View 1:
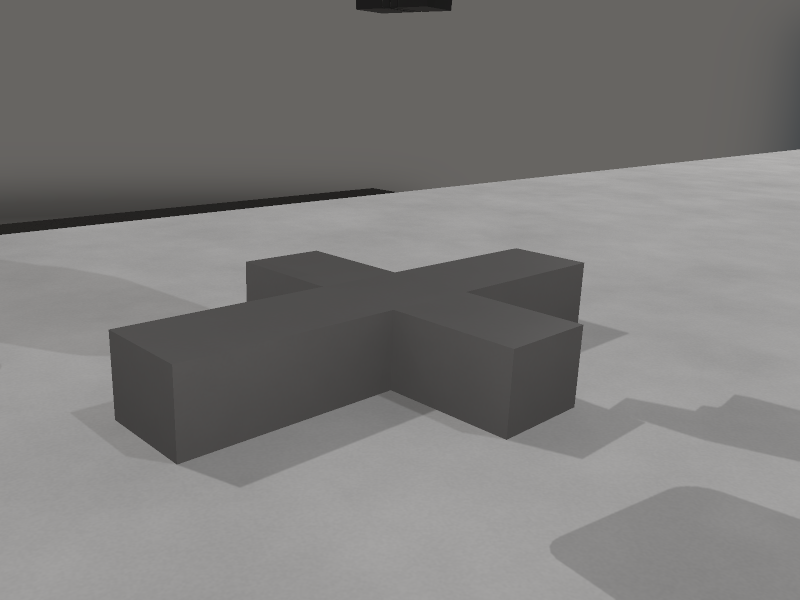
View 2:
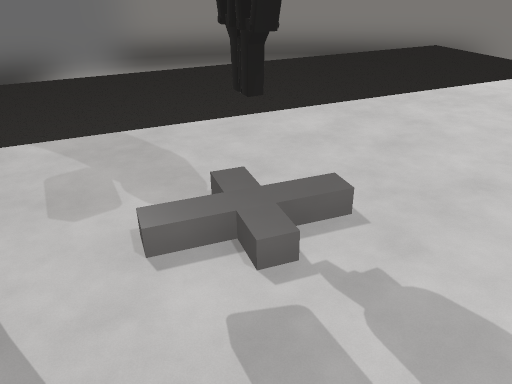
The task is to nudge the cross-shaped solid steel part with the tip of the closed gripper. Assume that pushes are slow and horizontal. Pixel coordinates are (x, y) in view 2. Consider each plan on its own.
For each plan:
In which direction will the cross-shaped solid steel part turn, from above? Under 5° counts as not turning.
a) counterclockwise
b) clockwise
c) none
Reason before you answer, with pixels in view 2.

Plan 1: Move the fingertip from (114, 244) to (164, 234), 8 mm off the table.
Center of mass: (249, 211)
Looking along the push, its line passes 3 mm right of the center of mass.
That leaves almost no lever to turn it.
Answer: c

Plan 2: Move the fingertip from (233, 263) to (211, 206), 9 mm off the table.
Center of mass: (249, 211)
Looking along the push, its line passes 25 mm left of the center of mass.
Pushing on the left turns it clockwise.
Answer: b

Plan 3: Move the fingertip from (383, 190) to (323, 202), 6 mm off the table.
Center of mass: (249, 211)
The line of the push goes through the center of mass.
That leaves almost no lever to turn it.
Answer: c

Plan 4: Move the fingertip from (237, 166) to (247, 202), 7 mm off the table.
Center of mass: (249, 211)
Looking along the push, its line passes 1 mm left of the center of mass.
That leaves almost no lever to turn it.
Answer: c
